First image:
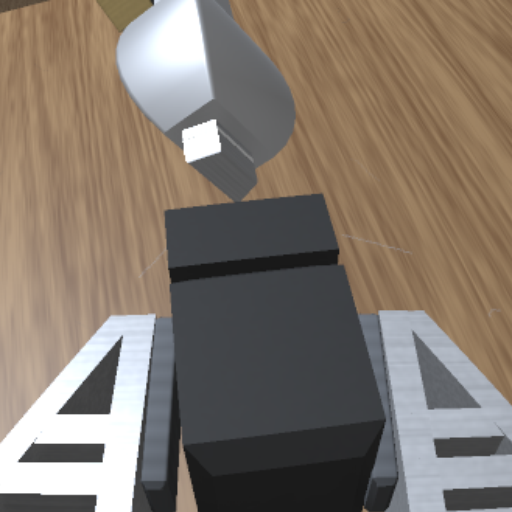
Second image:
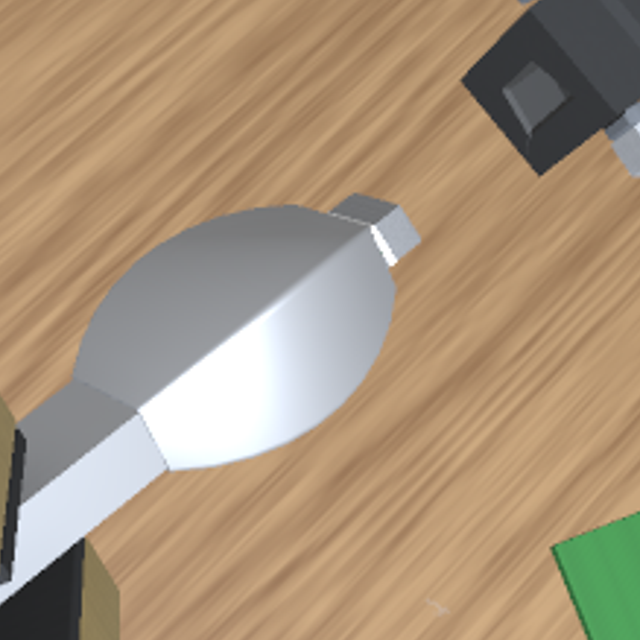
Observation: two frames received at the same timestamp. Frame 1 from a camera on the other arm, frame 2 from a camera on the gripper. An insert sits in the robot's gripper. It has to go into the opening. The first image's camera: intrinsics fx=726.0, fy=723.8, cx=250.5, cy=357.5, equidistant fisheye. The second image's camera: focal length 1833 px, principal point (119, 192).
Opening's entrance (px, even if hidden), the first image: (247, 280)
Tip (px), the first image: (226, 176)
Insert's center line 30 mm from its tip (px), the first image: (200, 40)
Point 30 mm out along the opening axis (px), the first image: (217, 102)
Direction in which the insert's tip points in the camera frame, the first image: [0.15, 0.83, -0.53]
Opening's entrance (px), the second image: (534, 96)
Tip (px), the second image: (383, 214)
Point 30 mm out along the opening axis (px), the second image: (314, 262)
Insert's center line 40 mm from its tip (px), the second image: (80, 453)
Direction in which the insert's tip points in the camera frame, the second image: [0.75, -0.55, 0.36]
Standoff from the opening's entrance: 19.6 mm
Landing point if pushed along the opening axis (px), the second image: (522, 109)
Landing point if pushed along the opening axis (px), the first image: (247, 304)

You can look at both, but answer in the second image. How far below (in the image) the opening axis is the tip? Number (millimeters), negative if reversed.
0.3

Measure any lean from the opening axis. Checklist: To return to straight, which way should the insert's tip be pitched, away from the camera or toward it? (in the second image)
The tip should be pitched 3.4° toward the camera.

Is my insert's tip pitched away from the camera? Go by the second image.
Yes.

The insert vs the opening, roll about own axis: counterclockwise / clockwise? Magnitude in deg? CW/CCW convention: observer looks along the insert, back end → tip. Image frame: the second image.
Clockwise, 34.6°

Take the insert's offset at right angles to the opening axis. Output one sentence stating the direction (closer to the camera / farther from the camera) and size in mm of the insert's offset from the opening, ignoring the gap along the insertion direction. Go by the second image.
The insert is 3.5 mm farther from the camera.

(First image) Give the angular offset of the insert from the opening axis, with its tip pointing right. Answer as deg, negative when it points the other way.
1.0

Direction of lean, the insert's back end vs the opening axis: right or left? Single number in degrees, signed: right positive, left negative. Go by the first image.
-1.0
